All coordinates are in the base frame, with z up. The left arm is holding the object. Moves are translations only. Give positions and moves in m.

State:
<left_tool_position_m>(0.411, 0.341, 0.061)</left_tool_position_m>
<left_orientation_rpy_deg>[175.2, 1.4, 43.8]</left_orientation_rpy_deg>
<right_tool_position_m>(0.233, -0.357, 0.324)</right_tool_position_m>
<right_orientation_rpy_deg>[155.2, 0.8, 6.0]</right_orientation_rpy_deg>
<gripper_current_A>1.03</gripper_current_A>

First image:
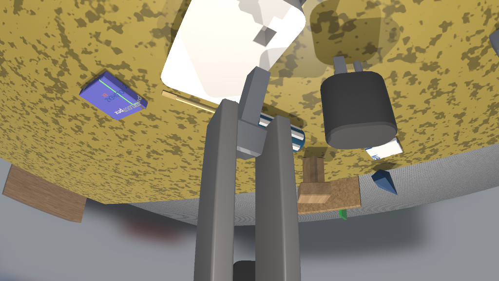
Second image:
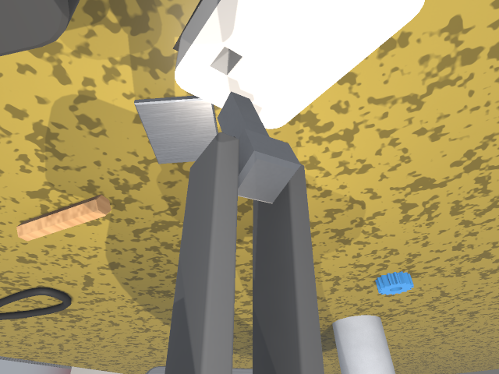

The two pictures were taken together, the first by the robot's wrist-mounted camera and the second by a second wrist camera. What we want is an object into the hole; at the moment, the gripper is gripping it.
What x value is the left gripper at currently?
0.411 m
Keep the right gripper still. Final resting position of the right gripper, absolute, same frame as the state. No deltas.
(0.233, -0.357, 0.324)
